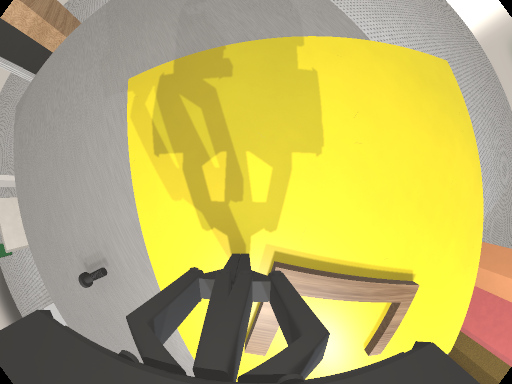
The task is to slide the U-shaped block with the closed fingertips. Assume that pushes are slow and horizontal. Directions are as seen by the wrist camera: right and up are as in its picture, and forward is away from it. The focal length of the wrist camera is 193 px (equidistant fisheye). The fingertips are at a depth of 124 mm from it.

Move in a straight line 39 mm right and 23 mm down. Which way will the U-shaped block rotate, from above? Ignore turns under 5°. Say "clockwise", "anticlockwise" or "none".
none
